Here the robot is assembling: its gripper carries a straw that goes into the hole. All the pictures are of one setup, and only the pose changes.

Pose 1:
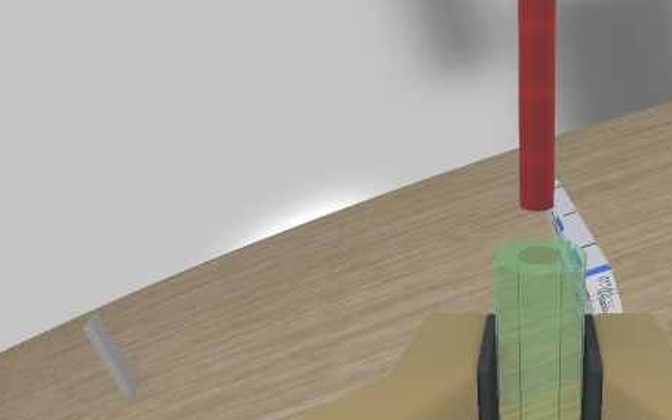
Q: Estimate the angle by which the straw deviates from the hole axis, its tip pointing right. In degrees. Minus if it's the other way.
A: -0.1
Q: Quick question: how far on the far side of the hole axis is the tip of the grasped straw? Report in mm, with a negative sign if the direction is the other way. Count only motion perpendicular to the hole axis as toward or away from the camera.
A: +0.3
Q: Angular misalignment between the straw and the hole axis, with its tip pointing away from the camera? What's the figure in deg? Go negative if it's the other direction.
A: +0.2
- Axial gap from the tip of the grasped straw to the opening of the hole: 6.9 mm

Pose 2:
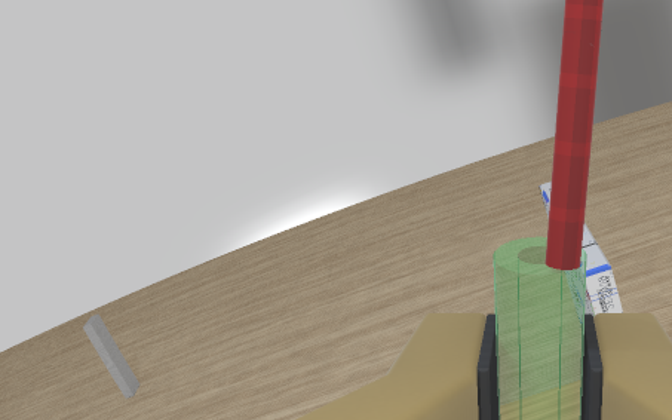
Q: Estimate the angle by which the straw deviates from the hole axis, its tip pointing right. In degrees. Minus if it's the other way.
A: -3.9
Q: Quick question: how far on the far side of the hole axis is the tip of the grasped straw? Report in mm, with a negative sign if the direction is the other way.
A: -3.8
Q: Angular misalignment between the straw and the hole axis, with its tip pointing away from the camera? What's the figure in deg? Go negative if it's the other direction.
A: -6.1
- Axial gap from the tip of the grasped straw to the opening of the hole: 0.4 mm

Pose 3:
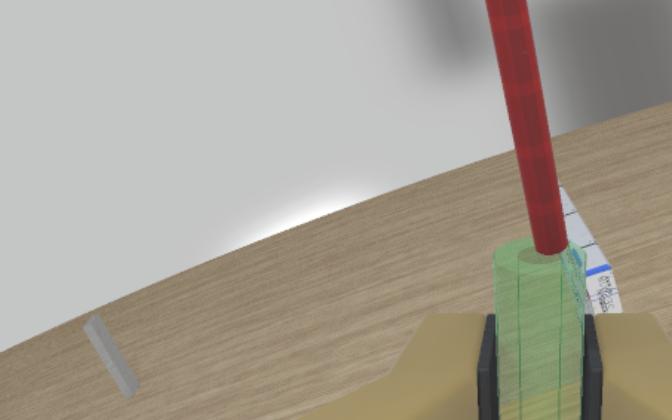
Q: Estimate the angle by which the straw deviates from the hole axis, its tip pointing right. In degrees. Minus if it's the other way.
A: +8.9
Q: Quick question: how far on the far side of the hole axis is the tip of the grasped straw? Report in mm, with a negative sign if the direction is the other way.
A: +0.5
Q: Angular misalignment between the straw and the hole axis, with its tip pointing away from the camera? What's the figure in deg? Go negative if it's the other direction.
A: +12.4
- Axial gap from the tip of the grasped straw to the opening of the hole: 1.2 mm
